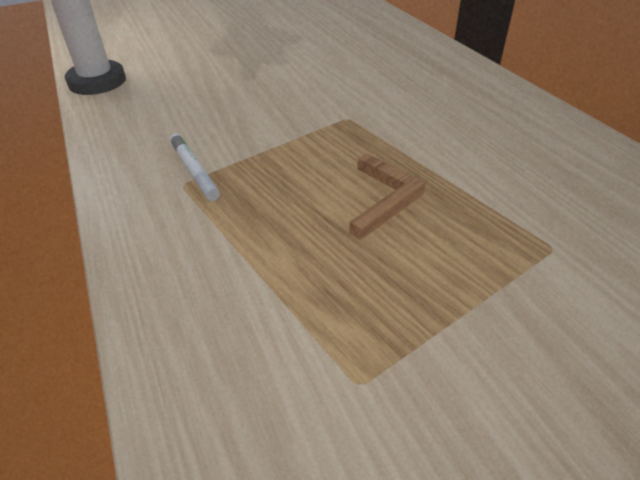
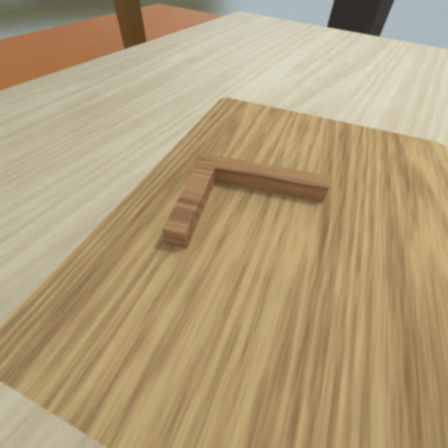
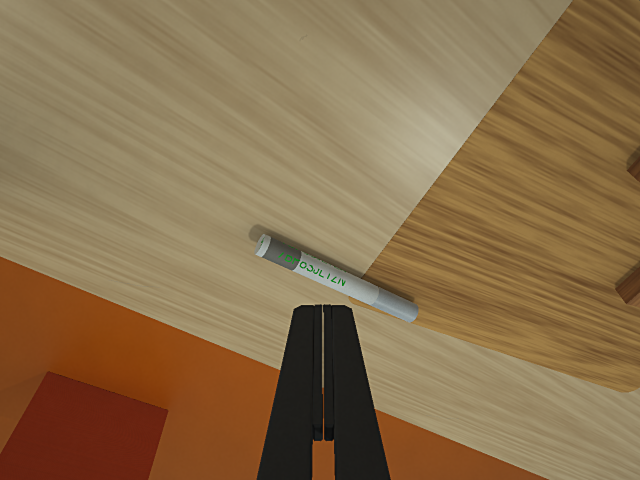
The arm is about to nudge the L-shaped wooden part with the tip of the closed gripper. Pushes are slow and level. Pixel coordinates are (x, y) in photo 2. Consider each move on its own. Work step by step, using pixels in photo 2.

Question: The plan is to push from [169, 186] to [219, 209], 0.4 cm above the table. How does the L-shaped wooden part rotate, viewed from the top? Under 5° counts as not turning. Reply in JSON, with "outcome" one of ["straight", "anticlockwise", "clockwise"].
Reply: Center of mass: [234, 187]
Looking along the push, its line passes 2.5 cm right of the center of mass.
Pushing on the right turns it counterclockwise.
Answer: {"outcome": "anticlockwise"}

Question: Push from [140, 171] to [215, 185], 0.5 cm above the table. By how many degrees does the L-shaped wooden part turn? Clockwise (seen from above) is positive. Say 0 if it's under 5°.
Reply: Center of mass: [234, 187]
The line of the push goes through the center of mass.
That leaves almost no lever to turn it.
Answer: 0
